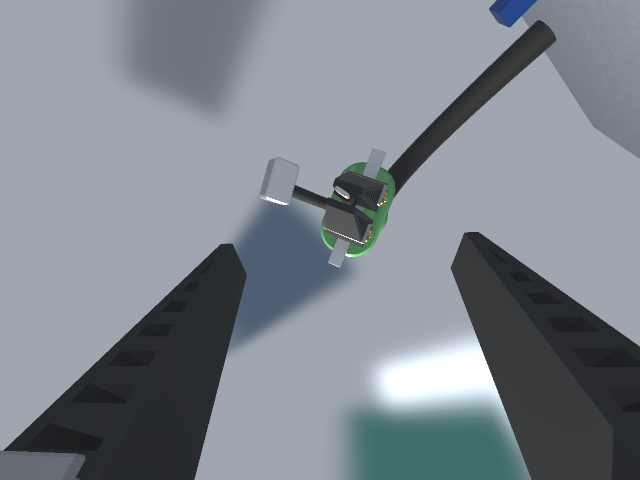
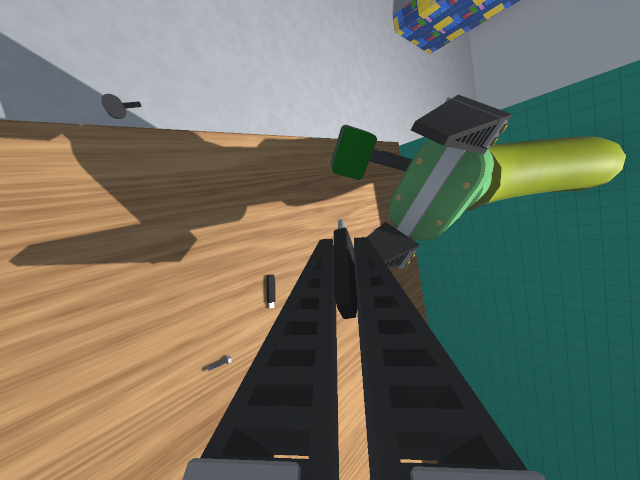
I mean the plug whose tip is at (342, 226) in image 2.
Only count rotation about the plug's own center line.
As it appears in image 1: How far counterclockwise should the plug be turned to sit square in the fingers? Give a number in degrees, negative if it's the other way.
14
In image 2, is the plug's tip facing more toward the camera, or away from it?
away
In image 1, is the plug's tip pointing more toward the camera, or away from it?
toward
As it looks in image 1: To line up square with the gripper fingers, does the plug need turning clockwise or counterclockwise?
counterclockwise
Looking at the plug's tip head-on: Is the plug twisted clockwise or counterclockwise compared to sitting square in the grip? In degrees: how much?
clockwise, 14 degrees
